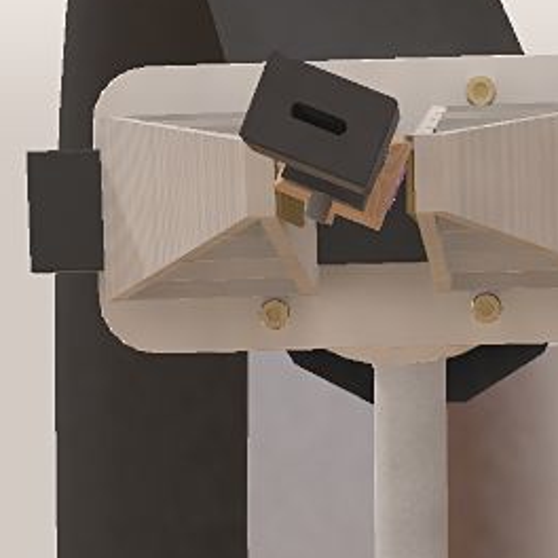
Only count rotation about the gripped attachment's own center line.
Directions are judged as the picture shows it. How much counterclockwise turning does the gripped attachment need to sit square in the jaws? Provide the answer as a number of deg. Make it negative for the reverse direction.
+23

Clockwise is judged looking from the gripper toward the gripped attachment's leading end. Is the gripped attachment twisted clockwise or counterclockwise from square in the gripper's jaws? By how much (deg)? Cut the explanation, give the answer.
Counterclockwise, 23°
